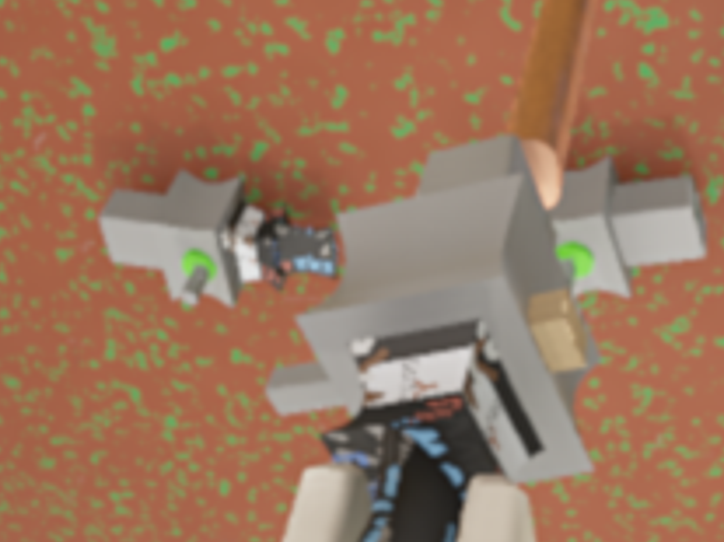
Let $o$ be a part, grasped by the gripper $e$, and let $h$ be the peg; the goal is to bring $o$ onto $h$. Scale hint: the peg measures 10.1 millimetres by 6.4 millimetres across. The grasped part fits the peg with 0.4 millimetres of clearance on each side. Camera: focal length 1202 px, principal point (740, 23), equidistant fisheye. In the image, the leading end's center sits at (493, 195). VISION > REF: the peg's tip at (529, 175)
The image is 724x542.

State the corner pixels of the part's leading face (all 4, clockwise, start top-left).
(426, 152), (516, 131), (559, 237), (473, 255)

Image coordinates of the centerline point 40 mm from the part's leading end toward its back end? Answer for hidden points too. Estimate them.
(434, 465)

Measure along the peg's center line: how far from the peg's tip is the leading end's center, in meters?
0.0043 m

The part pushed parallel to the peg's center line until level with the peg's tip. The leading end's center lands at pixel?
(500, 170)

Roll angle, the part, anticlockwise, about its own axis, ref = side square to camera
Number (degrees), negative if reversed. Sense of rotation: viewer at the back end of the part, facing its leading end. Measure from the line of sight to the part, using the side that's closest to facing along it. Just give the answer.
+31

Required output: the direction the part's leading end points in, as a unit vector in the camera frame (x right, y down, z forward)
[-0.04, -0.43, 0.90]

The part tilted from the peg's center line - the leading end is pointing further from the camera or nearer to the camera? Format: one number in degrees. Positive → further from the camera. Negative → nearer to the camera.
+7

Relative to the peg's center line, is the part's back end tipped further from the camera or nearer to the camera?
Nearer

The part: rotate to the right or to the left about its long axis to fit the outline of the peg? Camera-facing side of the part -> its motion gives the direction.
Right
